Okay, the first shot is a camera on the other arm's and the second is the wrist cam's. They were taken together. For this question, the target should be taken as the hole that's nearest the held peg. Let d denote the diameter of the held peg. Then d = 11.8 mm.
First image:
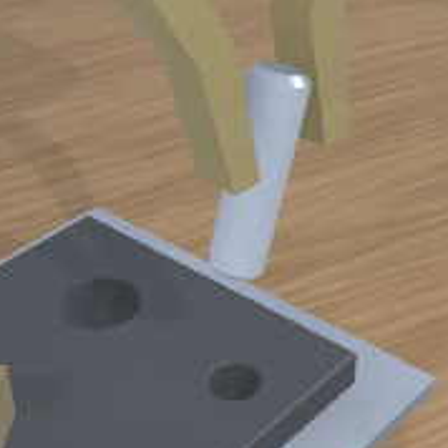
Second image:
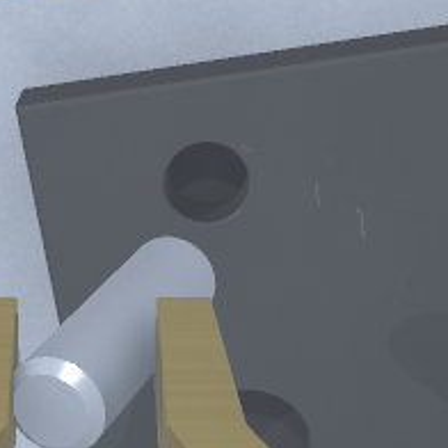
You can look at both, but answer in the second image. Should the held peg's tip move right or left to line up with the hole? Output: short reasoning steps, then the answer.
Tip at (176, 275), hole at (206, 184)
Gap along the axis ≈ 27.0 mm
Pushed straight in, it lands at (181, 203)
Its miss has a component of 24.0 px left
Scale that way ≈ 6.77 px/mm
Offset = 24.0 / 6.77 = 3.5 mm
Answer: right
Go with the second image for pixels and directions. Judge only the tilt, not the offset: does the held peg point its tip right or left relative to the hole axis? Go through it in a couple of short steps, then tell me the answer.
Tip at (176, 275)
30 mm back along its center line: (88, 369)
If it were straight, that would be at (167, 379)
The difference has a component of 80.0 px left
At about 8.74 px/mm, that's 80.0 / 8.74 = 9.2 mm
Its rear end leans asin(9.2 / 30) = 18° that way, so its tip points right
Answer: right
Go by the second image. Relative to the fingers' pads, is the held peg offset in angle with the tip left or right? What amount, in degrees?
right, 23°
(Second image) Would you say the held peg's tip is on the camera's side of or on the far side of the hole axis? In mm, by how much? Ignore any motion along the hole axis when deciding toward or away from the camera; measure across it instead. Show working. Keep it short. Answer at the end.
The second image: tip at (176, 275), hole at (206, 184)
The first image: tip at (234, 270), hole at (233, 380)
Let g be the gap along the axis, d the offset away from the second image's camera, and s the offset to the right in the second image
s ≈ -3.5 mm
In the second image it looks 12.0 mm out along the axis: 0.33 g + 0.94 d + 0.02 s = 12.0
In the first image it looks 23.0 mm out along the axis: 0.73 g + 0.55 d - 0.4 s = 23.0
Solving: g = 27.1 mm, d = 3.3 mm
Answer: far side, 3.3 mm
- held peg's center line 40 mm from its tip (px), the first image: (281, 74)
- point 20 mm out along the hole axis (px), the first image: (231, 311)
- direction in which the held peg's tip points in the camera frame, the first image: [-0.22, 0.81, 0.54]
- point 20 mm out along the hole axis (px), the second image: (205, 234)
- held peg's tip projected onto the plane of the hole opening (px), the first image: (237, 366)
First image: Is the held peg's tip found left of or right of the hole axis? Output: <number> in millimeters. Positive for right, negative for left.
+1.0
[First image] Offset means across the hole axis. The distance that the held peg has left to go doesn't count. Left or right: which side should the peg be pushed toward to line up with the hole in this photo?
left
